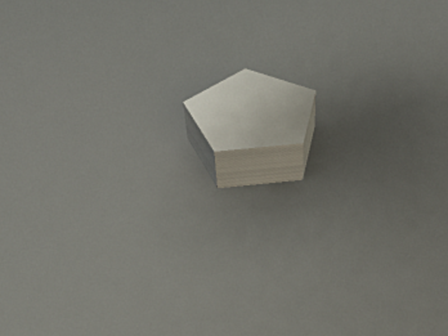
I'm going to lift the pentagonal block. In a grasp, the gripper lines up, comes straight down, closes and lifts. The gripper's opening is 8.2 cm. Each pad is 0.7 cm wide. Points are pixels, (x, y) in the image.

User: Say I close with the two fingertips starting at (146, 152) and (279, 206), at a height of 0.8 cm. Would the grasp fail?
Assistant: Yes.
